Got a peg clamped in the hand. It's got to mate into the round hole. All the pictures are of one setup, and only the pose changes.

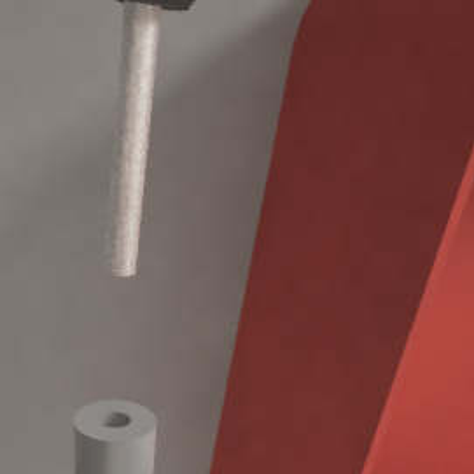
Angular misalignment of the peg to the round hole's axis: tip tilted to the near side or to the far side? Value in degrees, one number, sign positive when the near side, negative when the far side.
2

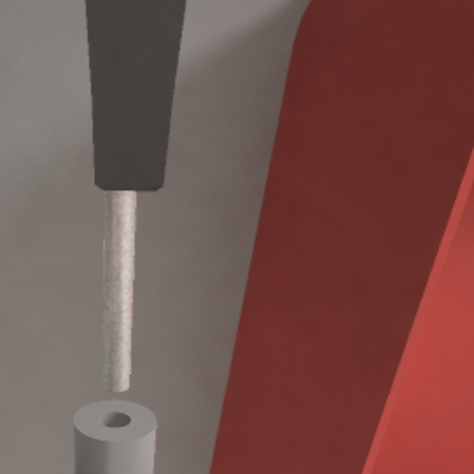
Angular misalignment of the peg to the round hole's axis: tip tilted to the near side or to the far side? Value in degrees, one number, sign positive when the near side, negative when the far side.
0

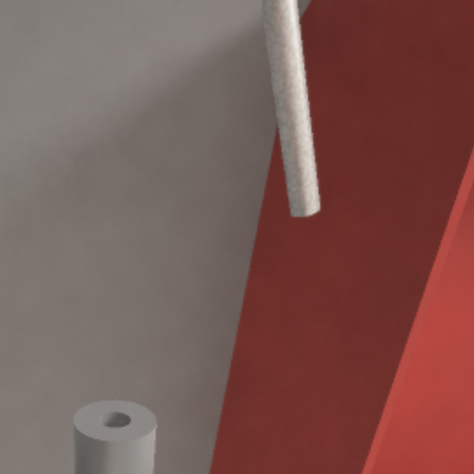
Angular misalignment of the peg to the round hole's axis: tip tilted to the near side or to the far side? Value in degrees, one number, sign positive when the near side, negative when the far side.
-8

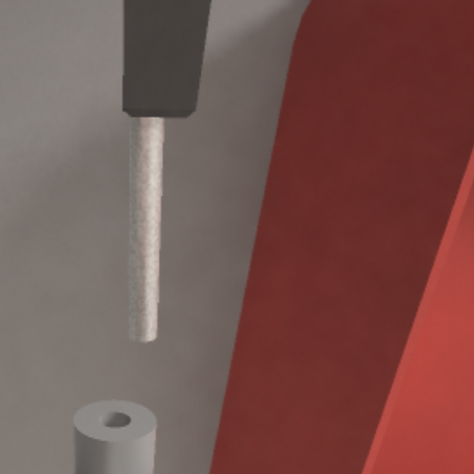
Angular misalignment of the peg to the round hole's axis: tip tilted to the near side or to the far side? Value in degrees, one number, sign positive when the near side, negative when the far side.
-2

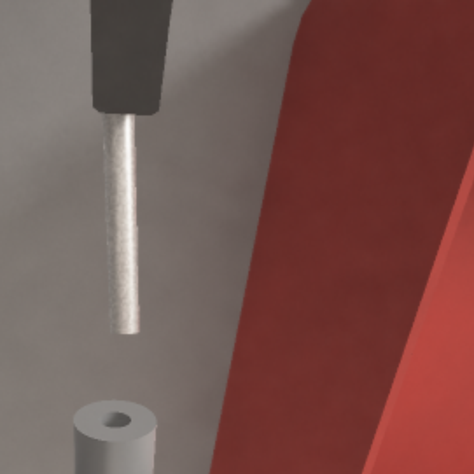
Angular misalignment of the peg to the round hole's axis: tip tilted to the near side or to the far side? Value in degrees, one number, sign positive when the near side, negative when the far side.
15

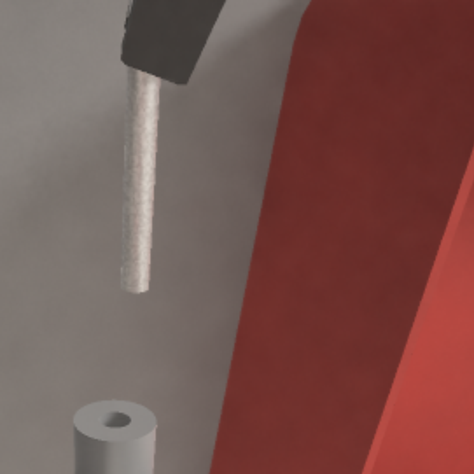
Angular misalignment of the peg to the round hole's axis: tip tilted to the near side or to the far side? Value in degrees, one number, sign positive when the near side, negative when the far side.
-1

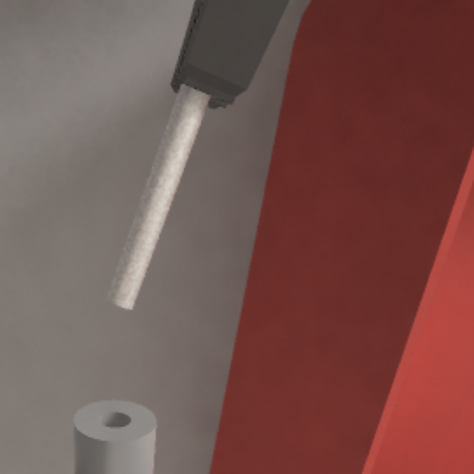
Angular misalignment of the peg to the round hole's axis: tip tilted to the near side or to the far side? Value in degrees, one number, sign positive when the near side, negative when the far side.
10

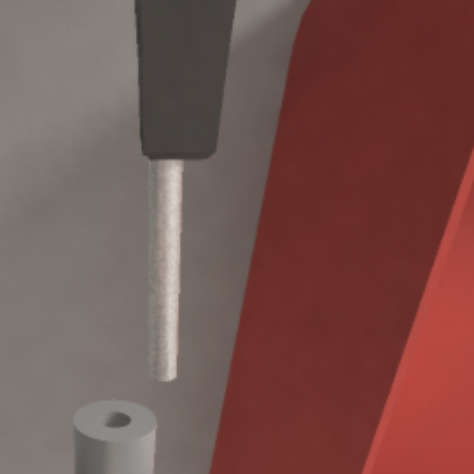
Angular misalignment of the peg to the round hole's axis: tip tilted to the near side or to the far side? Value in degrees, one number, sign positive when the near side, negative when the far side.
3
